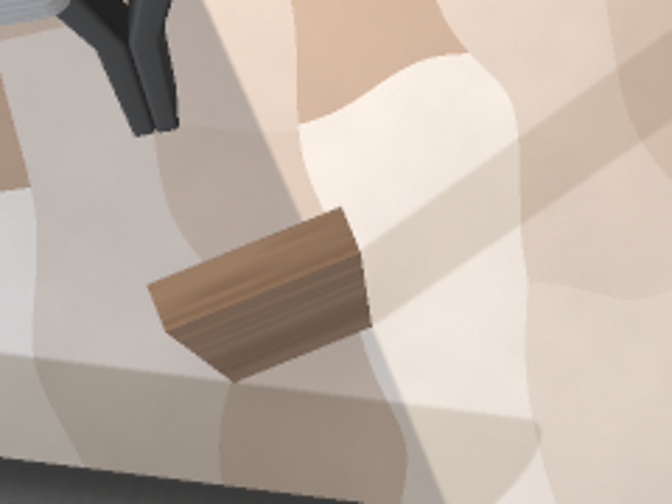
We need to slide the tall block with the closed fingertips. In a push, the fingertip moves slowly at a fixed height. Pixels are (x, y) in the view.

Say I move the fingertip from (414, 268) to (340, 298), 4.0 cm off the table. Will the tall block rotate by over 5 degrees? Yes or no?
No
